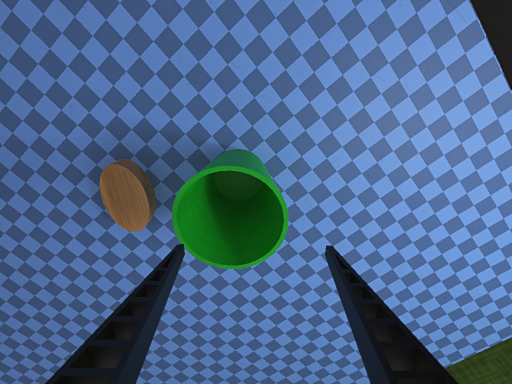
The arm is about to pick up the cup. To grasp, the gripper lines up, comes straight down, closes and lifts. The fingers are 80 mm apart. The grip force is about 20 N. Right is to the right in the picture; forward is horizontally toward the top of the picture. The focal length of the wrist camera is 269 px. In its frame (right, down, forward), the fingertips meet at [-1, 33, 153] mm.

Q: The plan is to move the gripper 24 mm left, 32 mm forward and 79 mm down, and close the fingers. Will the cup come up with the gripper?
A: No

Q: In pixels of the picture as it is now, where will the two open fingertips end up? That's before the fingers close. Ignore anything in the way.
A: [174, 157] and [275, 158]

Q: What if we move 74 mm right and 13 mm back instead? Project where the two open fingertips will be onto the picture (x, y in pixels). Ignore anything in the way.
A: [312, 267] and [449, 269]

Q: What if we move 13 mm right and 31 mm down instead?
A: [215, 222] and [334, 224]

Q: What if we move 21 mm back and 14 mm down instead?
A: [193, 264] and [317, 265]

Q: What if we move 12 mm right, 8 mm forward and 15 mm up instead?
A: [198, 253] and [356, 254]
